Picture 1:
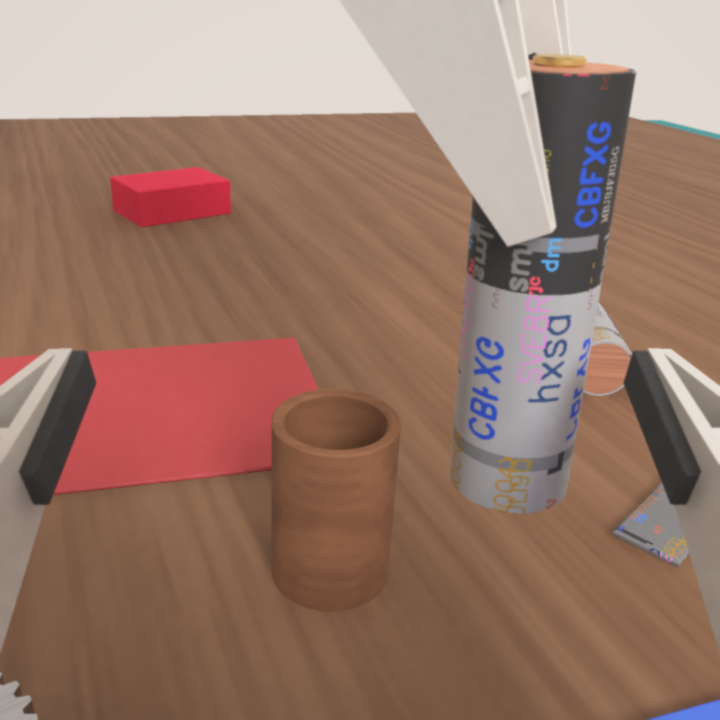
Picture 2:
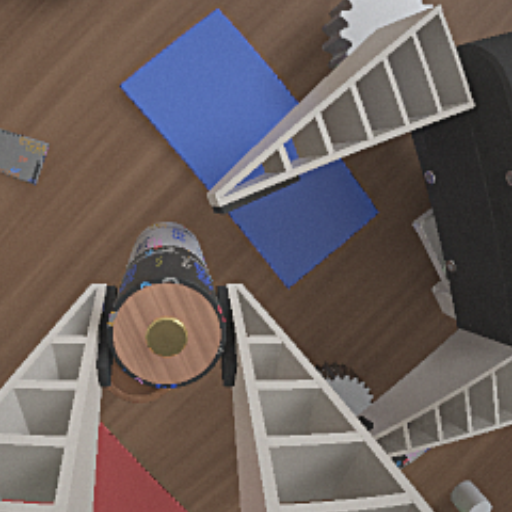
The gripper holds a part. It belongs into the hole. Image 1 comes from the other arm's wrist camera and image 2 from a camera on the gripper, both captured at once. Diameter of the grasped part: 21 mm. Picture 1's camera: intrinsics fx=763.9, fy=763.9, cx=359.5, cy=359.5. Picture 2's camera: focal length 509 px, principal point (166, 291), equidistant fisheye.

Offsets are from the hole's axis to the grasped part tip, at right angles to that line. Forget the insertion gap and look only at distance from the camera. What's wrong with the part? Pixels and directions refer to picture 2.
Too close to the camera.

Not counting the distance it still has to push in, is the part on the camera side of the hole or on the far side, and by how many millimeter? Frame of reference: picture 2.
On the camera side, 39 mm.

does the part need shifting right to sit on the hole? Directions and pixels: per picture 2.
no

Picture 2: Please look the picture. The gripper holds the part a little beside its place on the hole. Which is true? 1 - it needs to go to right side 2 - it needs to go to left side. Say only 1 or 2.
2

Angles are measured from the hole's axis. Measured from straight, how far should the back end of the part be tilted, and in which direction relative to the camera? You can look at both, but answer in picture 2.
2°, toward the camera

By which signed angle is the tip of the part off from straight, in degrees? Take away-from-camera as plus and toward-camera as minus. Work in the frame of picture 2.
-2°

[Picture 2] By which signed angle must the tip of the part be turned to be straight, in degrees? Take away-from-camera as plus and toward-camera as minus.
+2°
